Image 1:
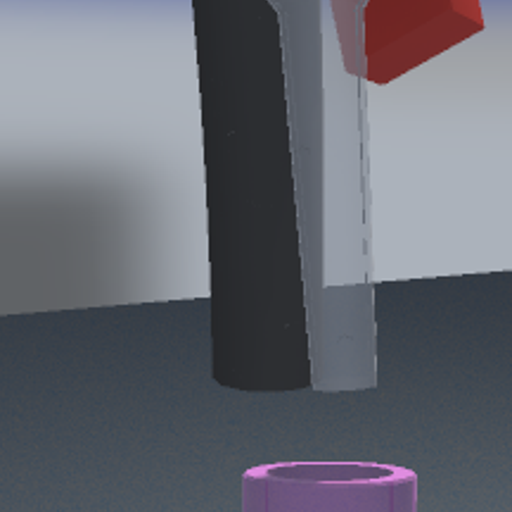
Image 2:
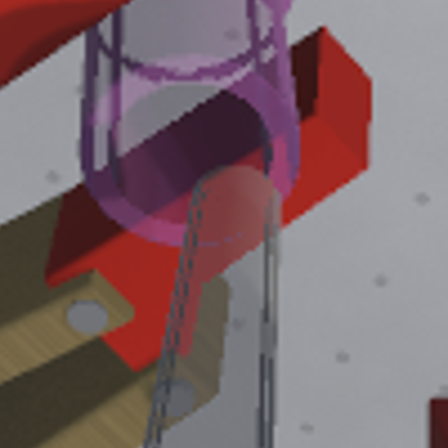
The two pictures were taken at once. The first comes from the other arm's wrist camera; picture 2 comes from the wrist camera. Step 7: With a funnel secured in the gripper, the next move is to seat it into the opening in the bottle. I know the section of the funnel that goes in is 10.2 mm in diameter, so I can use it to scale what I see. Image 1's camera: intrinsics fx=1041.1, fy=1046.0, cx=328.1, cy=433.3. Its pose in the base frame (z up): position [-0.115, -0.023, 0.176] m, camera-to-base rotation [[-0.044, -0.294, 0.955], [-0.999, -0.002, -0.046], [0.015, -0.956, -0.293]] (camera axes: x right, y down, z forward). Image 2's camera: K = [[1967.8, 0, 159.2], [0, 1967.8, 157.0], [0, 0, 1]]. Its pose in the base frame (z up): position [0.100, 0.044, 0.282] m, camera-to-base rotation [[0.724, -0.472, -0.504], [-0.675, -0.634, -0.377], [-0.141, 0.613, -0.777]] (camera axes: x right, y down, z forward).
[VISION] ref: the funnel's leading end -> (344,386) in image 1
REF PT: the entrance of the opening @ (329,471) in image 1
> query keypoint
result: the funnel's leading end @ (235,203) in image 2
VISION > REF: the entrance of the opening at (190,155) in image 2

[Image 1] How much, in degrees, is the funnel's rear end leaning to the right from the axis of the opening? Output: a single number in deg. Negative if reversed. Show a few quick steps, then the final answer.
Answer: Tip at (344,386)
30 mm back along its center line: (329,141)
If it were straight, that would be at (346,143)
The difference has a component of 17.5 px to the left
At about 8.15 px/mm, that's 17.5 / 8.15 = 2.1 mm
Its rear end leans asin(2.1 / 30) = 4° that way, so its tip points to the right
=> -4
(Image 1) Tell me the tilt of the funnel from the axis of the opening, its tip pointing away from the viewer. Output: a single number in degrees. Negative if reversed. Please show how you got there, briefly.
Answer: If it were straight, the funnel would be seen about 87° from end-on
It's seen about 83° from end-on
Its rear end leans 87 - 83 = 4° toward the viewer, so its tip points away from the viewer
=> 4
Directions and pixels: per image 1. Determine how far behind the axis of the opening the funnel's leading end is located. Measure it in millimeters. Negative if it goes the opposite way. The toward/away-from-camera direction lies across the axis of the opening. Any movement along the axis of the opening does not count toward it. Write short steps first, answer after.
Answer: Image 1: tip at (344,386), opening at (329,471)
Image 2: tip at (235,203), opening at (190,155)
Let g be the gap along the axis, d the offset away from image 1's camera, and s the offset to the right in image 1
s ≈ 1.8 mm
In image 1 it looks 10.7 mm out along the axis: 0.99 g + 0.13 d = 10.7
In image 2 it looks 4.0 mm across the axis (right is positive): 0.8 d + 0.6 s = 4.0
Solving: g = 10.3 mm, d = 3.6 mm
=> 3.6
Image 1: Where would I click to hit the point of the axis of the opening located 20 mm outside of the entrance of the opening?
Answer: (330,308)
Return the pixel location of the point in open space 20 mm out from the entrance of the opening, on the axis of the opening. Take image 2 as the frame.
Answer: (194,270)
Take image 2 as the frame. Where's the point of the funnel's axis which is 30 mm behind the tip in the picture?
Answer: (214,399)
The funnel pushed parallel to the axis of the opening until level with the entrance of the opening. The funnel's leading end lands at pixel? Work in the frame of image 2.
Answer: (231,147)
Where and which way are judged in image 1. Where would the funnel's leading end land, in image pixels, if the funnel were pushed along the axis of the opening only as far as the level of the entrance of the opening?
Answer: (344,468)
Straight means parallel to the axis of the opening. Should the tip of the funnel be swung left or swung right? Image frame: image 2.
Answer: It should be swung left.
